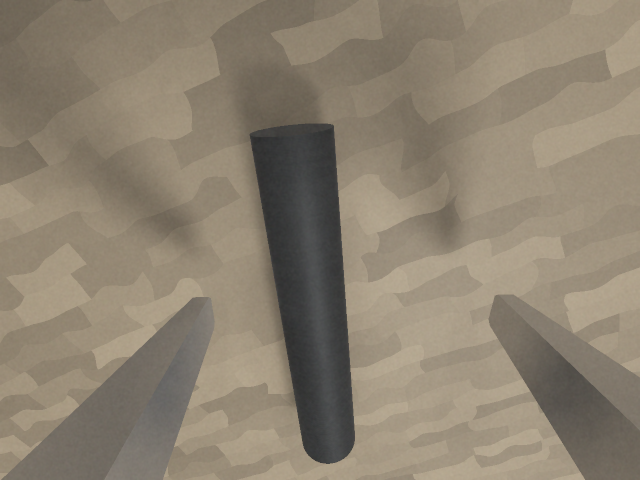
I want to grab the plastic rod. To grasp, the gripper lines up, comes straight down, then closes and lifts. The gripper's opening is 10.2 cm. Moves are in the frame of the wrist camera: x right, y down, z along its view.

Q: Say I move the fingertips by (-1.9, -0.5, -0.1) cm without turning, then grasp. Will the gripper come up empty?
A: Yes.

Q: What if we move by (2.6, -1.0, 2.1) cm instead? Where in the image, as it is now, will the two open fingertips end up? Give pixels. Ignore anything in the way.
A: (288, 276) and (525, 274)
